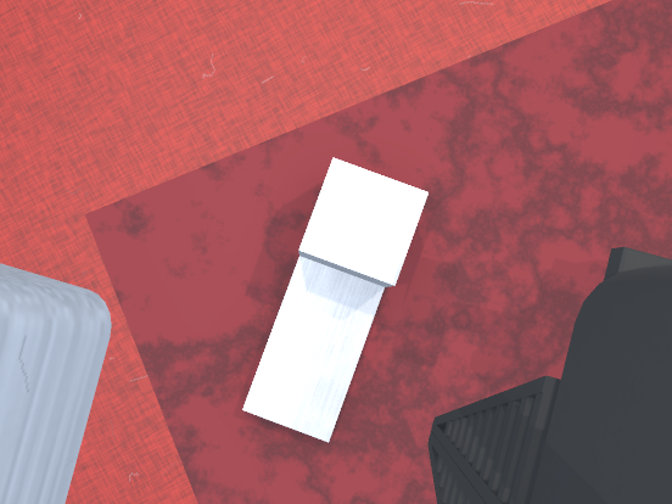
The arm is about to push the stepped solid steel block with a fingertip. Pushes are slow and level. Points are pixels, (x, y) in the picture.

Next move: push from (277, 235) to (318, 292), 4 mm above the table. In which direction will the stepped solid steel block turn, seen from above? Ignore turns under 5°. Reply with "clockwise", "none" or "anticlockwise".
anticlockwise
